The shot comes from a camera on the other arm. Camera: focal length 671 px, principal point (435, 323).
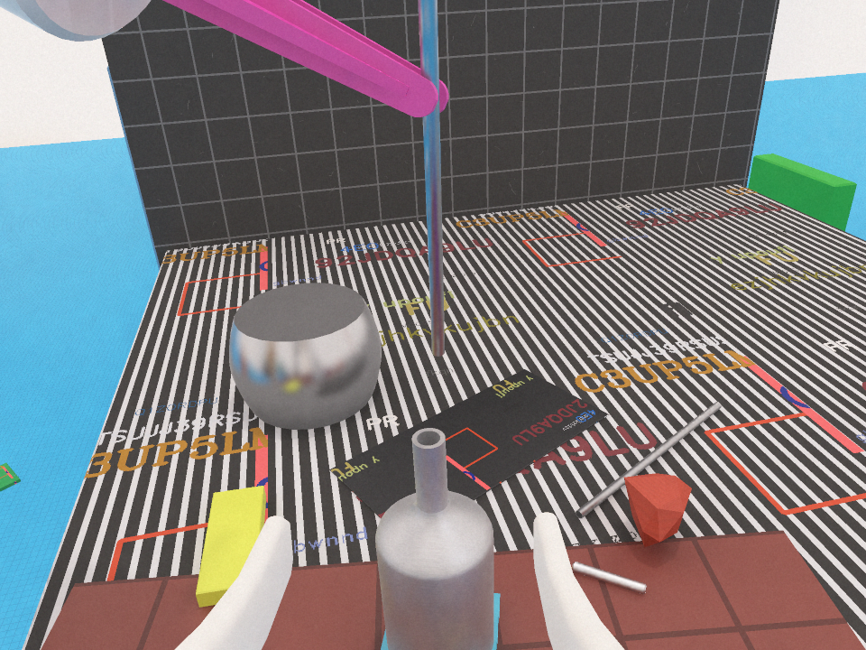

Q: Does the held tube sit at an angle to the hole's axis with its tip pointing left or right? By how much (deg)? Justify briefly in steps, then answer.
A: Tip at (438, 351)
50 mm back along its center line: (435, 243)
If it were straight, that would be at (432, 225)
The difference has a component of 1.4 px right
At about 3.01 px/mm, that's 1.4 / 3.01 = 0.5 mm
Its back end leans asin(0.5 / 50) = 1° that way, so its tip points left
So: 1° left

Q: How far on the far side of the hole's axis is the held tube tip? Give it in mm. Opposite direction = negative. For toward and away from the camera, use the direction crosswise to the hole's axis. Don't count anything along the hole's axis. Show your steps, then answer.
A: Tip at (438, 351), hole at (428, 438)
Gap along the axis ≈ 25.2 mm
Pushed straight in, it lands at (441, 407)
Its miss has a component of 30.2 px to the far side
Scale that way ≈ 1.58 px/mm
Offset = 30.2 / 1.58 = 19.1 mm
So: 19.1

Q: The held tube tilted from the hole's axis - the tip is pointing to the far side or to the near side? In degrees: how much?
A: 15° to the far side
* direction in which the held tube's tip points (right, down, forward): [0.02, 0.73, 0.68]
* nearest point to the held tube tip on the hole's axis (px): (425, 380)
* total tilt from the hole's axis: 15°
